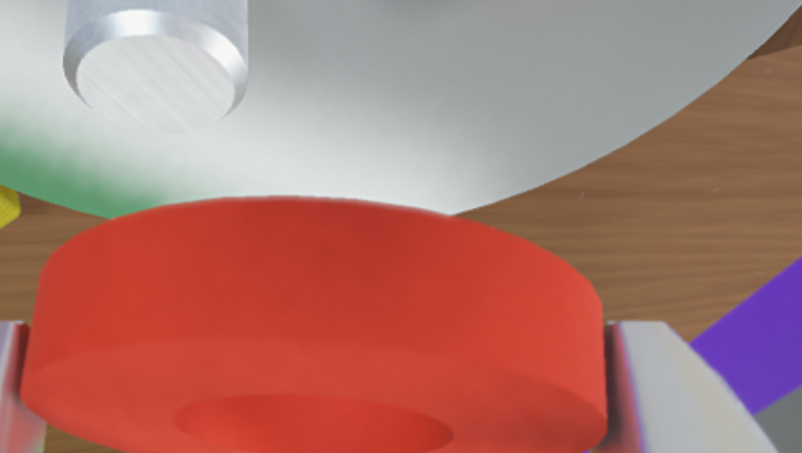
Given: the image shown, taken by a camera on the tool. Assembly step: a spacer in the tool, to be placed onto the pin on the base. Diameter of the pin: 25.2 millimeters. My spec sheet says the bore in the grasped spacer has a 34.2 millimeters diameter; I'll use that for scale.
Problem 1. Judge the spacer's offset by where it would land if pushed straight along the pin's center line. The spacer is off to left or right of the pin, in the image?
Right

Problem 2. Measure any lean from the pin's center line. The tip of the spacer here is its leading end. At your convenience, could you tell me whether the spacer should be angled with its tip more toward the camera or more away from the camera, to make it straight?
Away

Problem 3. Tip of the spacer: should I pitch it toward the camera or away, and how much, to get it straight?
Away, 2°

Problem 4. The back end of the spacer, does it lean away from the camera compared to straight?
Yes

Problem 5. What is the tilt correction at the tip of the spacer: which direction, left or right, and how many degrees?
Left, 5°

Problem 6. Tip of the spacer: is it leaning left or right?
Right.
